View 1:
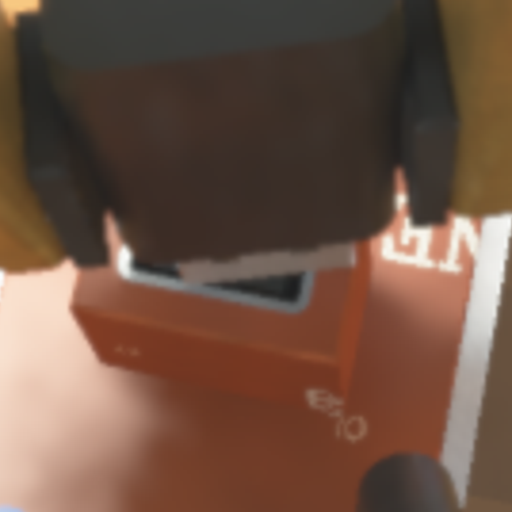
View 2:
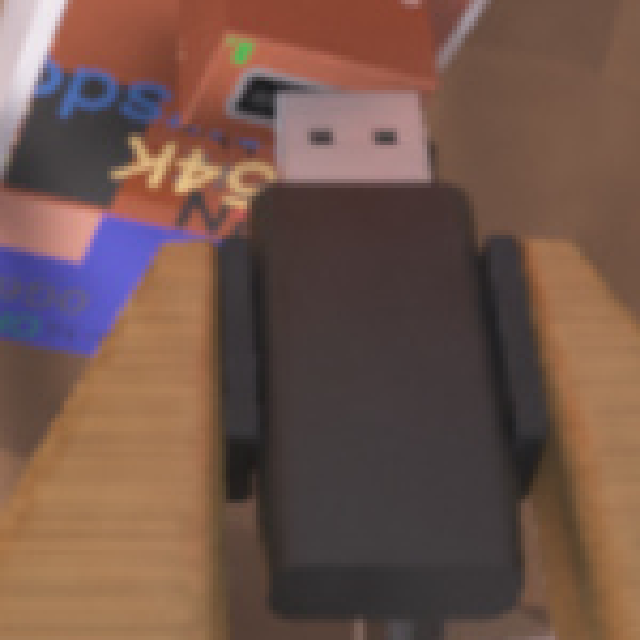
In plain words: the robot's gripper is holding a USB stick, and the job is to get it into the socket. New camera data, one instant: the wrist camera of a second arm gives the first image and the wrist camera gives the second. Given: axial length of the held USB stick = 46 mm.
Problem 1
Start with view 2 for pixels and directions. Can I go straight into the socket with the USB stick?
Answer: Not yet. Turn the USB stick 19° clockwise, as seen from its tail end. Move the USB stick 3 mm left. Then push it straight in.
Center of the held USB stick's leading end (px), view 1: (264, 246)
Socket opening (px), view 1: (219, 254)
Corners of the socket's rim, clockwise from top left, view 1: (142, 206), (312, 239), (298, 305), (126, 270)
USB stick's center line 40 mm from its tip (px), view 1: (223, 26)
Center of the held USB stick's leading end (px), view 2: (346, 107)
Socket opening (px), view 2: (308, 108)
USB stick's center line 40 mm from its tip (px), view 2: (386, 513)
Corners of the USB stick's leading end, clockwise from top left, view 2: (278, 89), (419, 89), (412, 125), (275, 125)
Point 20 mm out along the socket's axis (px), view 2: (322, 289)
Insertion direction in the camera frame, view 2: [0.00, -0.77, 0.64]
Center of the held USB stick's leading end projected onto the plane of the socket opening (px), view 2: (346, 106)
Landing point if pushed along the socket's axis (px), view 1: (265, 246)
